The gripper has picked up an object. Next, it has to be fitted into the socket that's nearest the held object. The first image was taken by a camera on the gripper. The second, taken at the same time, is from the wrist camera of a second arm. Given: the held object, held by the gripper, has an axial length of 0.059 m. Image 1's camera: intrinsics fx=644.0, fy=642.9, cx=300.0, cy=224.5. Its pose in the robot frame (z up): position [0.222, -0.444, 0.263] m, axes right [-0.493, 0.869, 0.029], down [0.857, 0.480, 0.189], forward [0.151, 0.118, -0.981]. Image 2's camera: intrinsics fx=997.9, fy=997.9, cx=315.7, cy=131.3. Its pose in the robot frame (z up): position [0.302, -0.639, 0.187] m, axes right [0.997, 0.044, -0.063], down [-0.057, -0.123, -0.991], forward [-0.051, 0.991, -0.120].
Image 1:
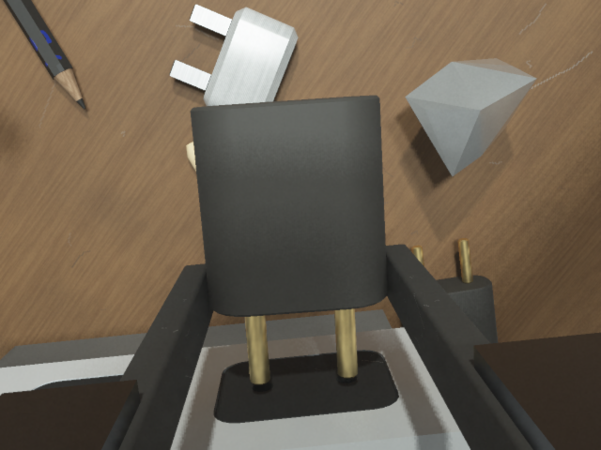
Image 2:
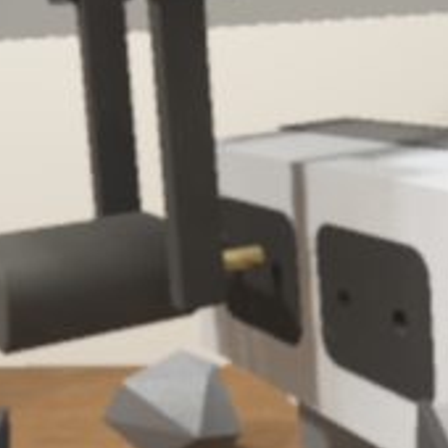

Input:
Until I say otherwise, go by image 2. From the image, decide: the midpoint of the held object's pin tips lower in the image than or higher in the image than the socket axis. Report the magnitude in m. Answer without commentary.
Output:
Higher, 0.0052 m
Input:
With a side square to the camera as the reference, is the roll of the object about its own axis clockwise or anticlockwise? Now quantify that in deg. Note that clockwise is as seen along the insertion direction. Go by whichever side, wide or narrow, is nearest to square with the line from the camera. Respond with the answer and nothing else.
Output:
Clockwise, 14 deg
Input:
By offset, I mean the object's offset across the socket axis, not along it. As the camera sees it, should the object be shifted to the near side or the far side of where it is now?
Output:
the far side
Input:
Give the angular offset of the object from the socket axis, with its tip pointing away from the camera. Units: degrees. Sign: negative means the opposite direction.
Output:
-1
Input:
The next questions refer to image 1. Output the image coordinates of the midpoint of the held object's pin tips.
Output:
(304, 378)
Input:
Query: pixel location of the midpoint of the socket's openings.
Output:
(304, 382)
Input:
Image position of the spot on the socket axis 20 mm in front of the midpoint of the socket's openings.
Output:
(296, 298)
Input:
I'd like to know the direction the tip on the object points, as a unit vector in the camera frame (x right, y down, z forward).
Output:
[0.07, 0.98, 0.20]
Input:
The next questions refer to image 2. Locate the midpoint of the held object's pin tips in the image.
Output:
(241, 248)
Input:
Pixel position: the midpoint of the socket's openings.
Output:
(256, 267)
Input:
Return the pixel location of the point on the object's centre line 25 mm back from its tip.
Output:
(141, 266)
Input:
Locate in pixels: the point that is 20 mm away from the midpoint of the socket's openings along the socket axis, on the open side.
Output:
(179, 284)
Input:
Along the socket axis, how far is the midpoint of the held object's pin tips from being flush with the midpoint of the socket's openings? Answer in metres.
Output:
0.0035 m
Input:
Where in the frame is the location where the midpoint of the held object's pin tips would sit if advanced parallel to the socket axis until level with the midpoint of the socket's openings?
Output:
(254, 245)
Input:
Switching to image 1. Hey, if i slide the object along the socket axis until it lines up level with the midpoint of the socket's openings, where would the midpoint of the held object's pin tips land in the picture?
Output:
(305, 393)
